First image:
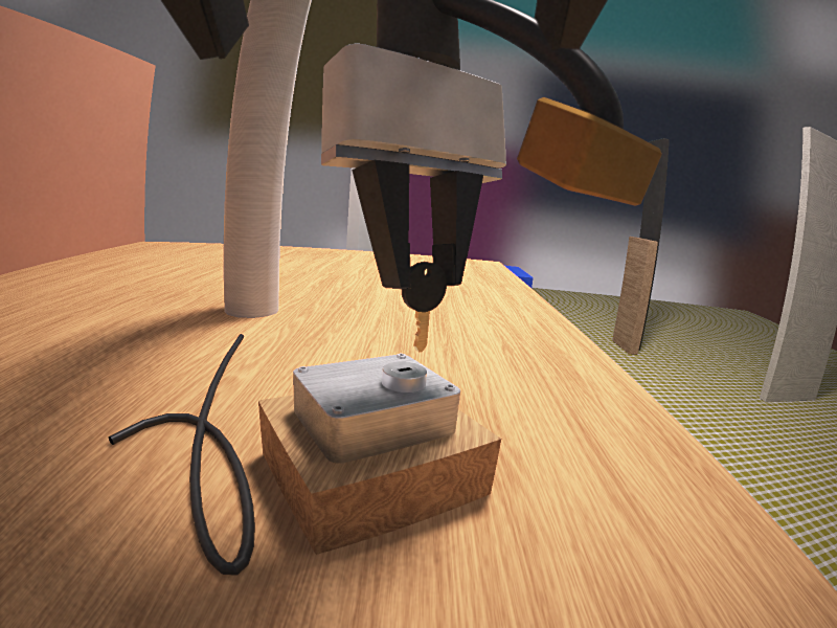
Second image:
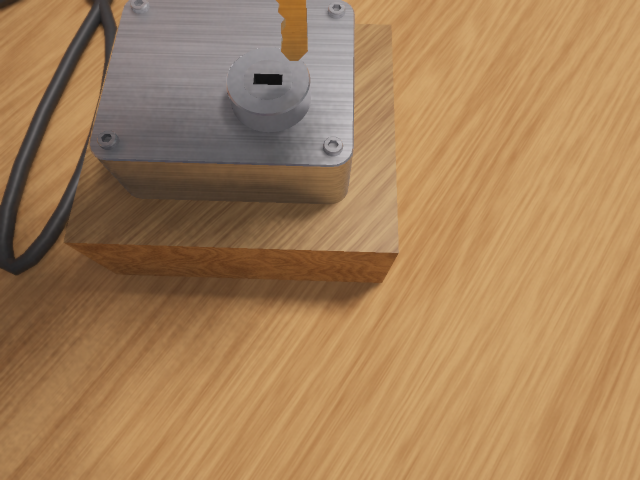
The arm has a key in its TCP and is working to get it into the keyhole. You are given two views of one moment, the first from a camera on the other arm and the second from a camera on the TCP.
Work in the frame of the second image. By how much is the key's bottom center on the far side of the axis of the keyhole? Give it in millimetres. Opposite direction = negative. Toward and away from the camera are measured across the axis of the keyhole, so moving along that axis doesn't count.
-2
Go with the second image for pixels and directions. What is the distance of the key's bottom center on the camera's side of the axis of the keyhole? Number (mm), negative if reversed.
2
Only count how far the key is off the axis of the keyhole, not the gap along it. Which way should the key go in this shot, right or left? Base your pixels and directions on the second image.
It should go left.
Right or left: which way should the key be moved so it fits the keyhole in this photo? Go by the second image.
left
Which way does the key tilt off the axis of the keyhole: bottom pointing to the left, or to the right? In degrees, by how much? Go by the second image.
0 degrees
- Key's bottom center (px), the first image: (419, 351)
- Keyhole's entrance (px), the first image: (404, 369)
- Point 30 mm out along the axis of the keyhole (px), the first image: (409, 310)
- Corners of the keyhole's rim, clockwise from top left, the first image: (396, 369), (409, 367), (413, 369), (400, 371)
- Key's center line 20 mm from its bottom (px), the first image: (422, 311)
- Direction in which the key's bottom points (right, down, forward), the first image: [-0.08, 0.96, 0.25]
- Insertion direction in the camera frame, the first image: [-0.08, 0.96, 0.25]
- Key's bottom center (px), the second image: (293, 56)
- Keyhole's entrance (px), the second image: (268, 79)
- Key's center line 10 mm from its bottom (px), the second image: (291, 21)
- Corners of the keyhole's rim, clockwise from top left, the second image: (254, 73), (282, 74), (282, 85), (253, 84)
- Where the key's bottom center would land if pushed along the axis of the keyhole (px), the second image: (295, 82)
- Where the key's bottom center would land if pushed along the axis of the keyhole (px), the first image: (417, 367)
